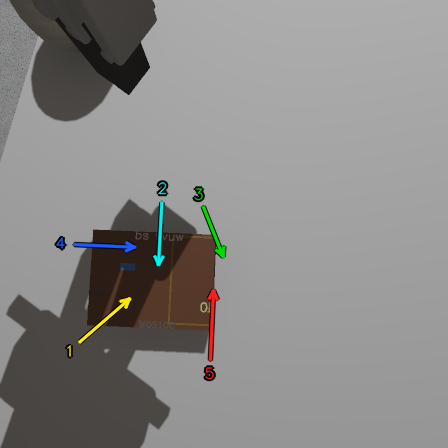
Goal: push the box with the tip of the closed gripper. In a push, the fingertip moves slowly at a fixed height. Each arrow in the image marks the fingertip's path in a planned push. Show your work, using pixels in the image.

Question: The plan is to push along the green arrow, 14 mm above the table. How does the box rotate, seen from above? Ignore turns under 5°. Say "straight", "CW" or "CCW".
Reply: Center of mass: (156, 276)
Path: (203, 207) to (223, 256)
Looking along the push, its line passes 51 mm left of the center of mass.
Pushing on the left turns it clockwise.
Answer: CW
